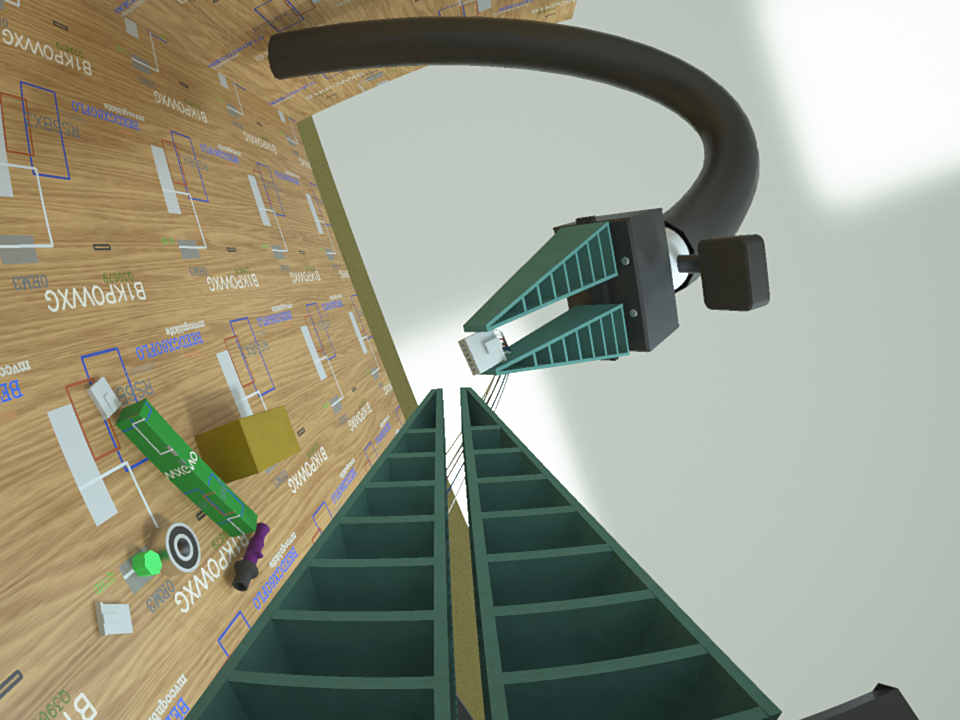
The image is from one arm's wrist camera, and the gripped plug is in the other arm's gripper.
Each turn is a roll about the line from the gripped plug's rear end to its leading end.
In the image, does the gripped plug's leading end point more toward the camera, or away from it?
Toward
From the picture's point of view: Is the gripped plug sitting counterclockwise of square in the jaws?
Yes
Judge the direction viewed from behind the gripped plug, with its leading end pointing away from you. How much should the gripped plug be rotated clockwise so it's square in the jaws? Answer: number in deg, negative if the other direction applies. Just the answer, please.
-16
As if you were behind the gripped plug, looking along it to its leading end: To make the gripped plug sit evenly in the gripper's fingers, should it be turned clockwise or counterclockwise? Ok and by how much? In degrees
16° counterclockwise
